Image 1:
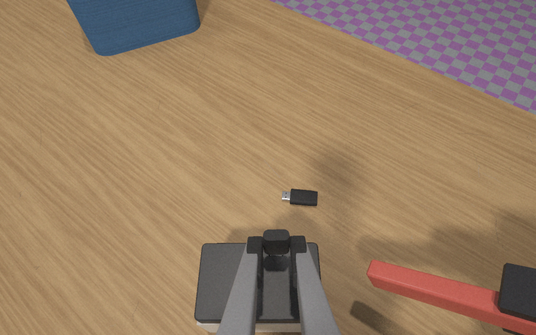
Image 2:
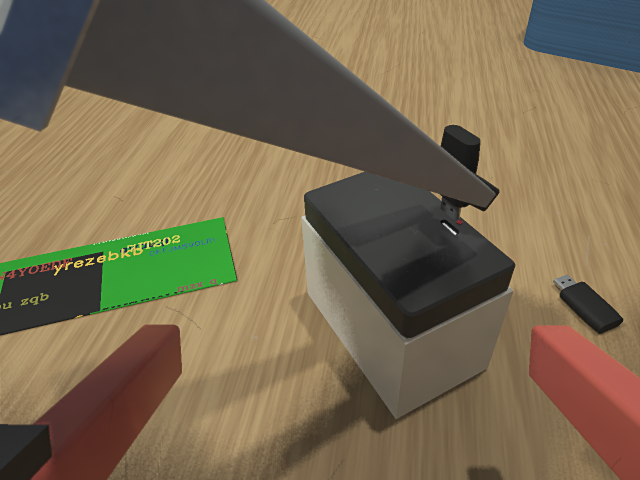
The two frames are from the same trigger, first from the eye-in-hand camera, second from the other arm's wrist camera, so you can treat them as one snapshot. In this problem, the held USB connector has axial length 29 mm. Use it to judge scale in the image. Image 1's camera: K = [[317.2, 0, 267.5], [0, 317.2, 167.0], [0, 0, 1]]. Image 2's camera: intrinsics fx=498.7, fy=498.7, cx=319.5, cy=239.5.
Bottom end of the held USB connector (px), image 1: [276, 253]
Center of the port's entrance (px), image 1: [275, 254]
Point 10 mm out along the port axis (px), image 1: [276, 248]
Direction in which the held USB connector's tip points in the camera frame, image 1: [0.03, 0.53, 0.85]
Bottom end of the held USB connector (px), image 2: [449, 213]
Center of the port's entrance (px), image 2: [449, 226]
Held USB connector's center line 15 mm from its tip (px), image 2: [455, 175]
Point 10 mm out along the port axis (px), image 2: [453, 203]
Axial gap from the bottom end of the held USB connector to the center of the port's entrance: 6.7 mm
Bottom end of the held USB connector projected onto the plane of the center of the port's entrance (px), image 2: [447, 228]
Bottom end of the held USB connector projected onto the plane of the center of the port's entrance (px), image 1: [276, 256]
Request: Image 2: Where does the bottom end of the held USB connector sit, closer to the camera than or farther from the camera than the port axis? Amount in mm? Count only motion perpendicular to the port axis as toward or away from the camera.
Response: 1.2 mm closer
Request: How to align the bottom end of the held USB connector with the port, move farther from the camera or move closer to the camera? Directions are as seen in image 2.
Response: Farther
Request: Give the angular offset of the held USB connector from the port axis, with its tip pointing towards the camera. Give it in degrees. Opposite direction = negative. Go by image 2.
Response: +1
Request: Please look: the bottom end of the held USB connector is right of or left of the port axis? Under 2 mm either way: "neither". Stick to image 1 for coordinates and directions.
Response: neither
